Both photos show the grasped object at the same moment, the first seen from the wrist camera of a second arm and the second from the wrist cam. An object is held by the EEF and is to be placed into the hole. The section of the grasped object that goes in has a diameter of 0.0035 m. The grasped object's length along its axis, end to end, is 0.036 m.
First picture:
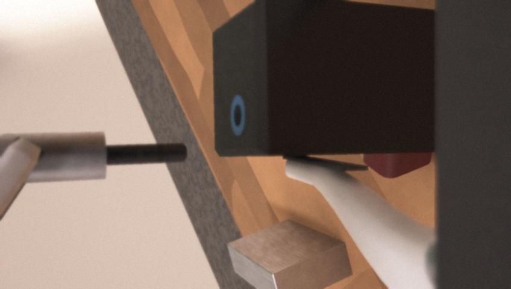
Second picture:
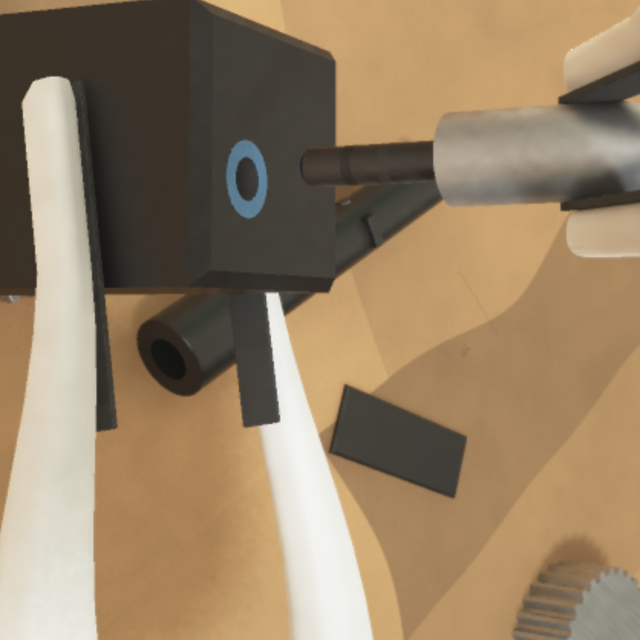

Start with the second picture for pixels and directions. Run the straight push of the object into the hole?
No. Move the object 1 mm down in the image and 7 mm away from the camera. Then push it straight in.
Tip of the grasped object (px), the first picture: [185, 152]
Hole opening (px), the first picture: [237, 115]
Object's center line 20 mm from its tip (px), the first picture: [66, 156]
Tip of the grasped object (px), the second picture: [306, 168]
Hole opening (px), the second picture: [246, 179]
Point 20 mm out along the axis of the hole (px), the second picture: [439, 170]
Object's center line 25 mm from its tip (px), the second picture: [576, 152]
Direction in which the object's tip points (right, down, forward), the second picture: [-0.93, 0.02, 0.37]
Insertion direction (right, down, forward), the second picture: [-0.93, 0.01, 0.36]
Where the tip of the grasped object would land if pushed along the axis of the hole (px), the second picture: [208, 172]
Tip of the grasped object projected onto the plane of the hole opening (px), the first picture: [238, 151]
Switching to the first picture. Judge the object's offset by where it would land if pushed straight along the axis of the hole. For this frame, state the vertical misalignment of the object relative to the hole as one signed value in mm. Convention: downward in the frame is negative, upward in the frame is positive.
-7 mm
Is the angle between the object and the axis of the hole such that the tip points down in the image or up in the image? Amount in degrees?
Up, 0.8°
